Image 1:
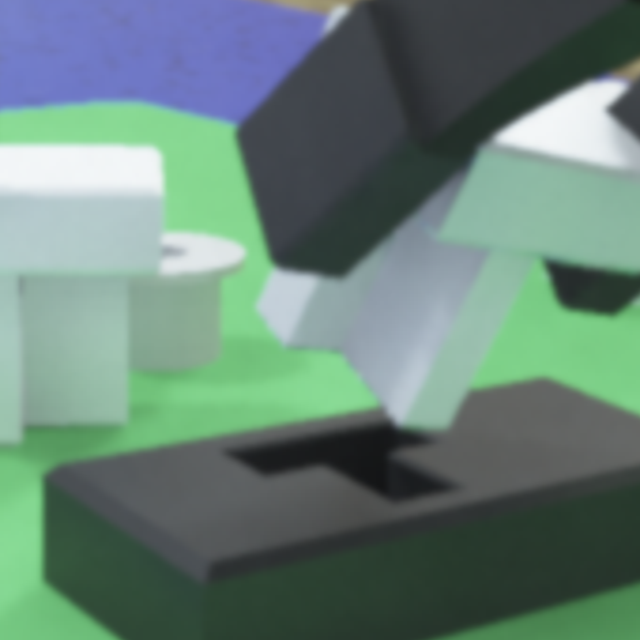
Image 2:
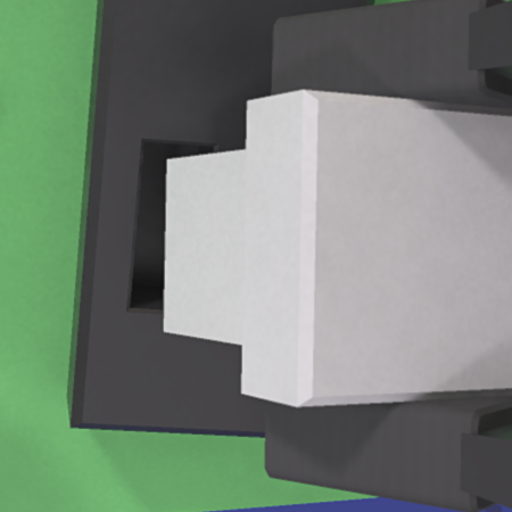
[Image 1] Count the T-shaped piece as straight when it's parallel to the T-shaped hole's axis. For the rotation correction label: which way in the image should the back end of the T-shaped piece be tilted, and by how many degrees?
Left, 23°
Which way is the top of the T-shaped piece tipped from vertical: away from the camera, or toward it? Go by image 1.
toward
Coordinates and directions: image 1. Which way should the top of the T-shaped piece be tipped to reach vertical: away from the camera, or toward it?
away
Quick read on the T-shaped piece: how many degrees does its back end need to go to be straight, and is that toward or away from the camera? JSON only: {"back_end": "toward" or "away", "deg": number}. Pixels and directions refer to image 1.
{"back_end": "away", "deg": 9}
